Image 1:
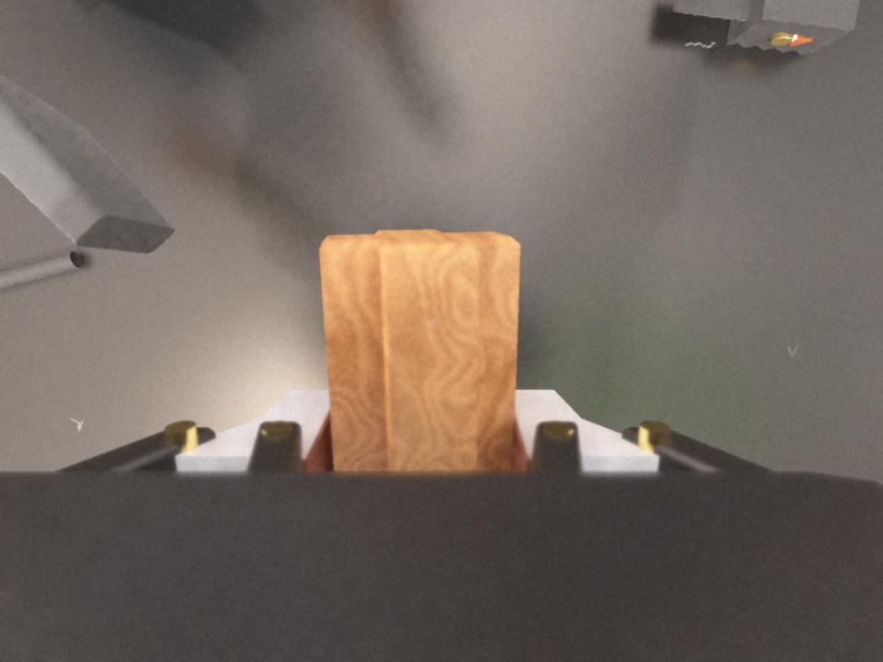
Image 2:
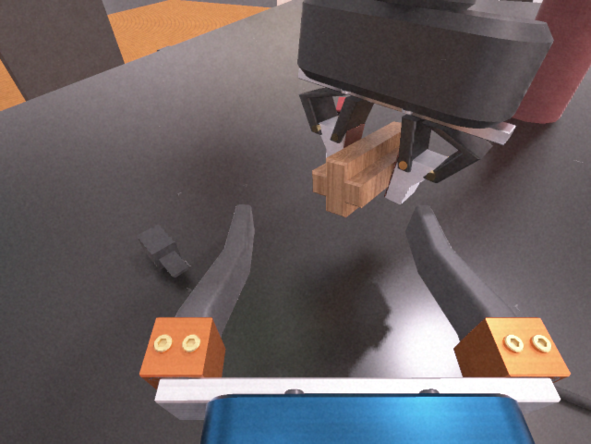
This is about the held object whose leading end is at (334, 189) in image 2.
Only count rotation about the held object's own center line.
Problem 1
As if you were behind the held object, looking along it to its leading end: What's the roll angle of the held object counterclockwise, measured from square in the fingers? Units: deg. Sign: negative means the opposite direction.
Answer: -10
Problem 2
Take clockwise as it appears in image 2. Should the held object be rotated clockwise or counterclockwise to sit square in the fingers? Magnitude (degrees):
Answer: Clockwise, 10°
